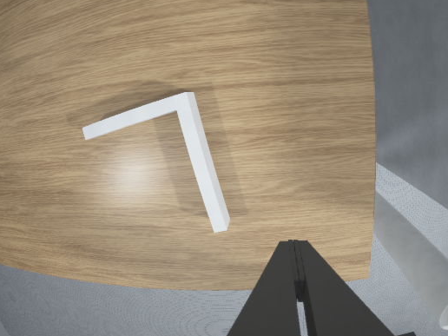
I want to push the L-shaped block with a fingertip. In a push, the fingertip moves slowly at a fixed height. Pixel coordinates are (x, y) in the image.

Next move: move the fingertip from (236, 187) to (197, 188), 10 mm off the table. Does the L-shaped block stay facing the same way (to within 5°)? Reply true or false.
false
